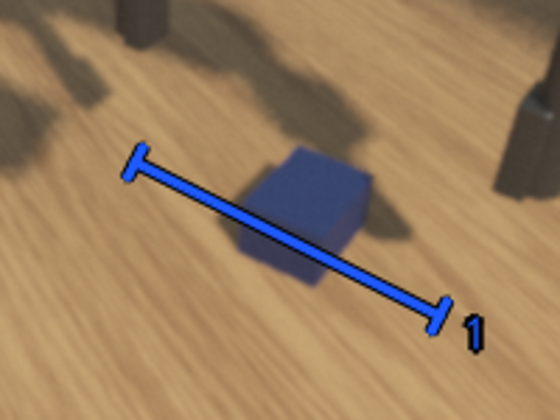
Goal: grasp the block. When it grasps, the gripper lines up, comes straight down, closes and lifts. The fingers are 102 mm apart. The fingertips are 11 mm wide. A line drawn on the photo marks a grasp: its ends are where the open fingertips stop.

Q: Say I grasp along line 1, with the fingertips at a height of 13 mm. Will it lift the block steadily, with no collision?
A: Yes
